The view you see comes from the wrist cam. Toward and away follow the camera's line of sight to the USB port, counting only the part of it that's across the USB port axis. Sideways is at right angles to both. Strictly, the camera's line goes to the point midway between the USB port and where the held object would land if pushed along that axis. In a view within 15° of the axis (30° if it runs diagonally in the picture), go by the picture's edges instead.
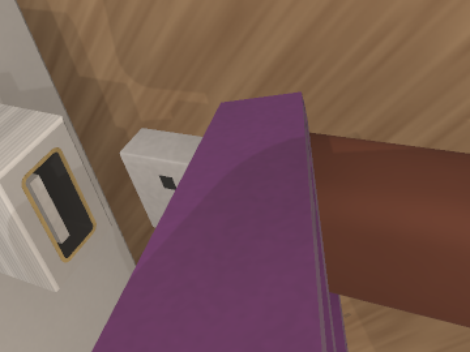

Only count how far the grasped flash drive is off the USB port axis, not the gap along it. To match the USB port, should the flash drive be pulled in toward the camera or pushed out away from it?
Pulled in
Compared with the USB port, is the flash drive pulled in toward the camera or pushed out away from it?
Pushed out
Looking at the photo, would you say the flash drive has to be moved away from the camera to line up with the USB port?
No
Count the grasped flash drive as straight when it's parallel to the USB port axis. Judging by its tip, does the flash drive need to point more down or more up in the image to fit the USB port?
up
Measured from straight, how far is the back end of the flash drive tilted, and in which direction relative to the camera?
2°, toward the camera
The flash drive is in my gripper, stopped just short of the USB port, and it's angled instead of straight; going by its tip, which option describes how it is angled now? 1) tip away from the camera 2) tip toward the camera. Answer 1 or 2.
1
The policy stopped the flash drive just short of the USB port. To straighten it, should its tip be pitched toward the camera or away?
Its tip should be pitched toward the camera.
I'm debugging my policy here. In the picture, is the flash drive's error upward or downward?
Upward
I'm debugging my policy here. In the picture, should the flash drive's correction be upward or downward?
Downward
